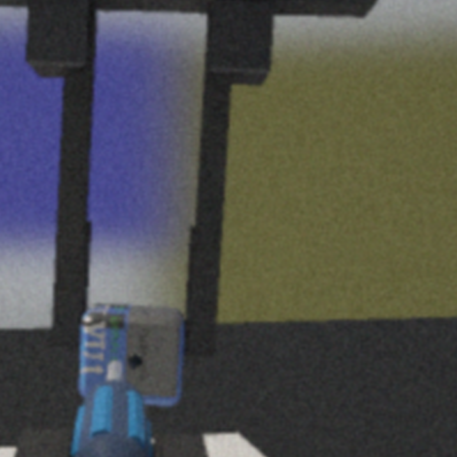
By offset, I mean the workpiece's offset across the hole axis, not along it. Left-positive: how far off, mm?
5 mm
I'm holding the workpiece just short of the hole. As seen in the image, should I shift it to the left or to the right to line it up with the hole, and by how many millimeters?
To the right, 5 mm
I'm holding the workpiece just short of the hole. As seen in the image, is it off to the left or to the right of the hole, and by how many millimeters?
To the left, 5 mm
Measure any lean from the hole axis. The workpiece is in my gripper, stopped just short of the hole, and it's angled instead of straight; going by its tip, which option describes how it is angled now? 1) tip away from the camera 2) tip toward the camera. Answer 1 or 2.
1
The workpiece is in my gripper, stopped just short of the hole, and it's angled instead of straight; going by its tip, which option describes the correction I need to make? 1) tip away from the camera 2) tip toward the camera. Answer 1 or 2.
2
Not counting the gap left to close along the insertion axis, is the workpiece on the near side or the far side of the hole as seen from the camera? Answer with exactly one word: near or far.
near
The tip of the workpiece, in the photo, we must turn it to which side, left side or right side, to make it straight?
right
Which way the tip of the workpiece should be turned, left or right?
It should be turned to the right.
